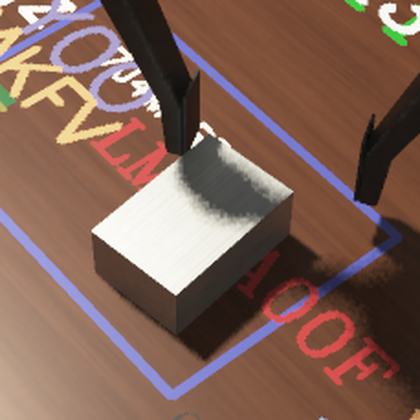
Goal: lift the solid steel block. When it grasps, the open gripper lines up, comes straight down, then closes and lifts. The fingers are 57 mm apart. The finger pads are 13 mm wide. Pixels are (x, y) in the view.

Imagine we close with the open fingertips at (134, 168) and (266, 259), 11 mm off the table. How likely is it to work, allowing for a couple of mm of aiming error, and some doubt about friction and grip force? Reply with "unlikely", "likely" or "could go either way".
likely
